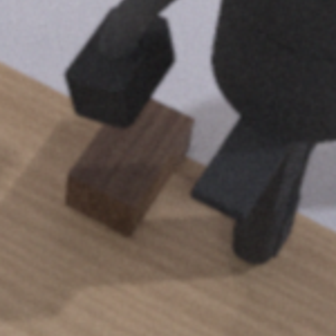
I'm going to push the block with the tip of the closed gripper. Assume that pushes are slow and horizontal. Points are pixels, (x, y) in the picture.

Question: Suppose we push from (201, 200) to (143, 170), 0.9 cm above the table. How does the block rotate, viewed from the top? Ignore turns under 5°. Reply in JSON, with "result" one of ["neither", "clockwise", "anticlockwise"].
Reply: {"result": "neither"}
